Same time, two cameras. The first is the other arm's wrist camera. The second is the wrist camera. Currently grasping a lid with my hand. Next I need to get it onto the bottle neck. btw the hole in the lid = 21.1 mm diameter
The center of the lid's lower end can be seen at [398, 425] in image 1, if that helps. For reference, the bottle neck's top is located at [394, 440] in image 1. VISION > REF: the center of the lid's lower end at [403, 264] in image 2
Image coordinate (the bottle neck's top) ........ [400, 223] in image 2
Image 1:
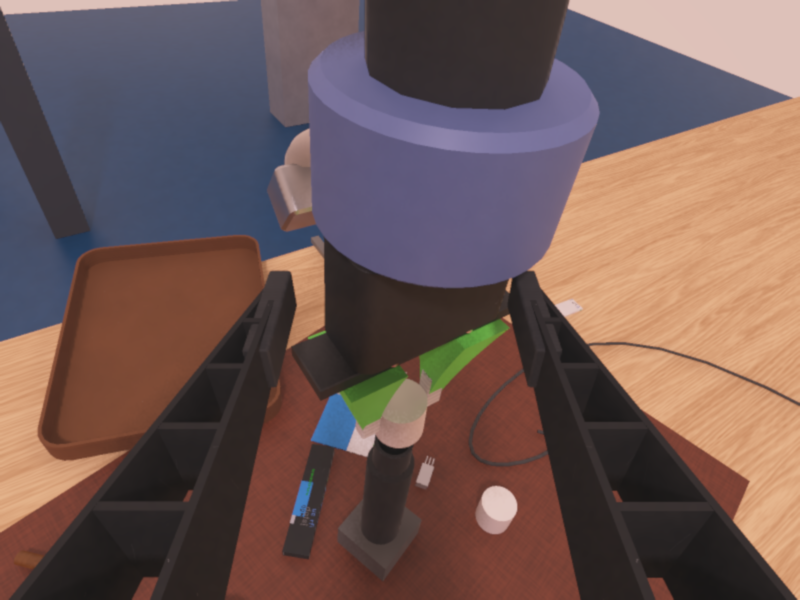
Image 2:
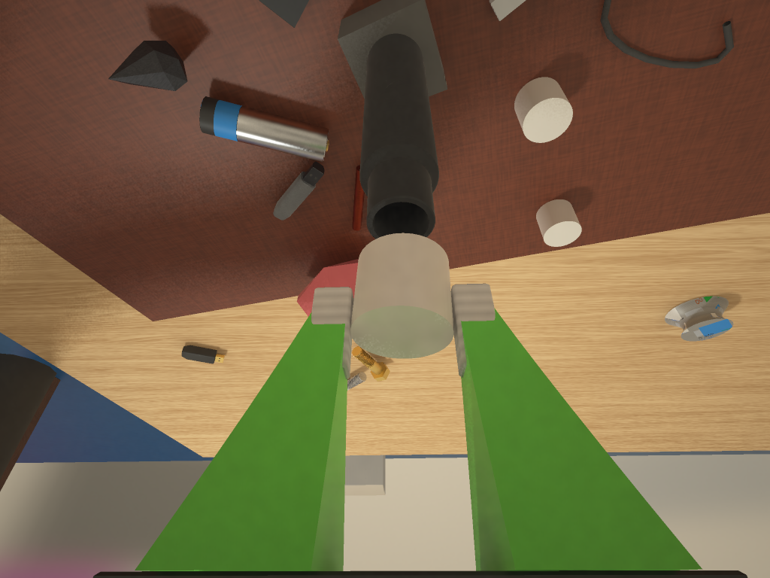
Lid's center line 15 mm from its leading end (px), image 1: [400, 408]
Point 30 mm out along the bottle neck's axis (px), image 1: [400, 405]
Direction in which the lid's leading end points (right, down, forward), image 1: [-0.06, 0.70, 0.71]
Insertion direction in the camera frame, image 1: [-0.09, 0.72, 0.69]
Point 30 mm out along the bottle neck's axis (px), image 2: [404, 310]
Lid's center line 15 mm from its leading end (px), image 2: [402, 311]
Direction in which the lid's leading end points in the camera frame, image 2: [0.04, -0.79, 0.61]
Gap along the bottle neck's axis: 14.6 mm
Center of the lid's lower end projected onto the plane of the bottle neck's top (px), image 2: [401, 226]
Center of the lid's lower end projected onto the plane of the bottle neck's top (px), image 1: [395, 441]
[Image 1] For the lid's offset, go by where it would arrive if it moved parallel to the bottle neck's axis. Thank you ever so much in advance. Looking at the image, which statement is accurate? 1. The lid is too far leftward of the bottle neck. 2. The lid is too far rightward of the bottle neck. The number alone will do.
2
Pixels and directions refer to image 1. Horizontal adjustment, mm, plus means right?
-0.8 mm
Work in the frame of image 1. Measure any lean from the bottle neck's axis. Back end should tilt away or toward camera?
away
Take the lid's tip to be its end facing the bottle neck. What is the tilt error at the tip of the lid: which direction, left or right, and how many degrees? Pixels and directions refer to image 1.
Right, 2°
